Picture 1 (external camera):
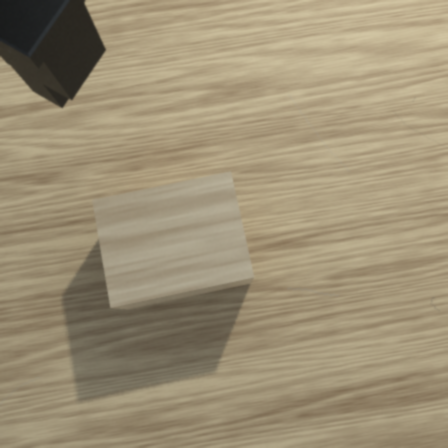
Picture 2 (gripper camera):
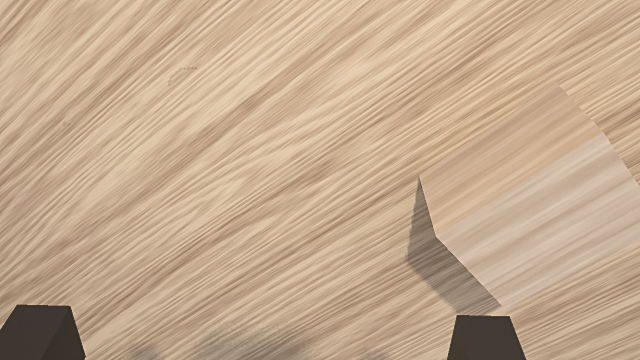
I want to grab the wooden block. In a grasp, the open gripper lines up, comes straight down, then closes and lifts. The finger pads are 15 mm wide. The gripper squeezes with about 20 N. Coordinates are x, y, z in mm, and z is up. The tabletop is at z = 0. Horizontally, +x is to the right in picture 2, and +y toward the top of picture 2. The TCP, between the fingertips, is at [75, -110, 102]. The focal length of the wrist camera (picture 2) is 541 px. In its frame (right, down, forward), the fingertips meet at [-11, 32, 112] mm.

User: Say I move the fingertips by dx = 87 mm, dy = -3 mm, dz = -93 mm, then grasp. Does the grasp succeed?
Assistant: No

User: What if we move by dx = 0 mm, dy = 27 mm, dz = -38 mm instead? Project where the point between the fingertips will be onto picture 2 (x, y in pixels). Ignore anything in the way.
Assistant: [274, 134]

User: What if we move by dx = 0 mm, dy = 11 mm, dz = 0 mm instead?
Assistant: [261, 298]

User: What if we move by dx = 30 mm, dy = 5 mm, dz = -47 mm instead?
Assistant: [389, 191]

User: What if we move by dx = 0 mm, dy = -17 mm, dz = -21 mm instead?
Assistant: [276, 317]
